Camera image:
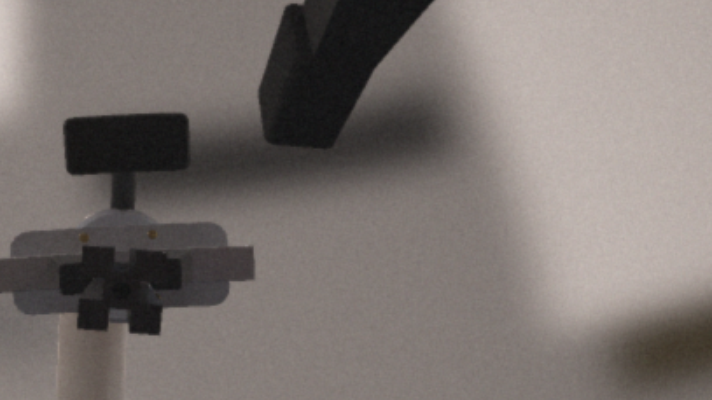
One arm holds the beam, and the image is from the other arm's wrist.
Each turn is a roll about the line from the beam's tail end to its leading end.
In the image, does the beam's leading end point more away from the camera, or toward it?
Toward
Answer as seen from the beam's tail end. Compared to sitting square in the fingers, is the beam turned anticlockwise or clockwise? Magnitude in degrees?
Anticlockwise, 8°
